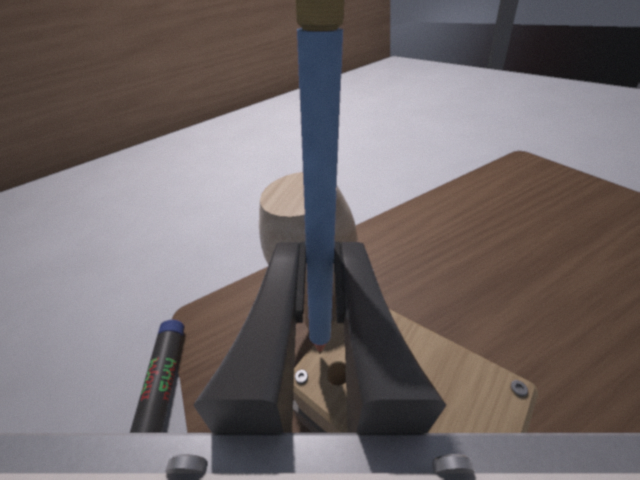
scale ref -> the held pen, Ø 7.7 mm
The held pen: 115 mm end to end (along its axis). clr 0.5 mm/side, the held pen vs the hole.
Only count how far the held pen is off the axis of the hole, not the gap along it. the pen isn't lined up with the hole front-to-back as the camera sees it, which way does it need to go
forward, toward the camera

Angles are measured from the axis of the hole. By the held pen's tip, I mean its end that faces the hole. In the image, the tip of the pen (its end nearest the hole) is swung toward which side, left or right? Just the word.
left

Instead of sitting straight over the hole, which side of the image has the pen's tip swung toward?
Left

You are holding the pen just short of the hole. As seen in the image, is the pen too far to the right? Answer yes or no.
No
